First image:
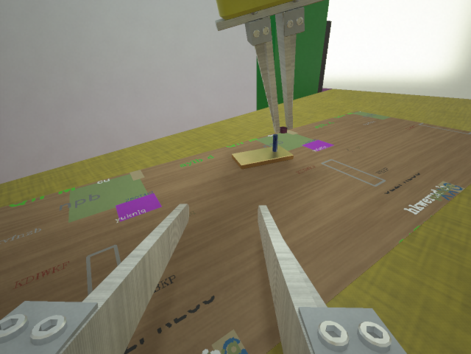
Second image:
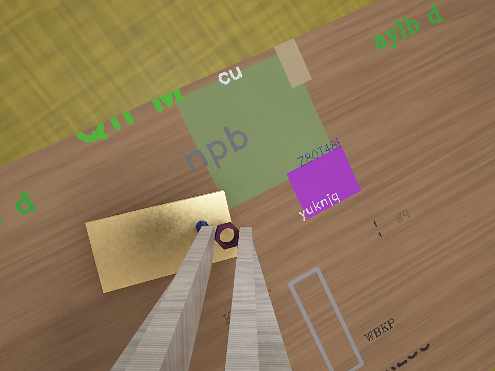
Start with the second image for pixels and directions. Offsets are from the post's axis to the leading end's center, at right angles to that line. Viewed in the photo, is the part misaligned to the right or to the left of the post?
Right
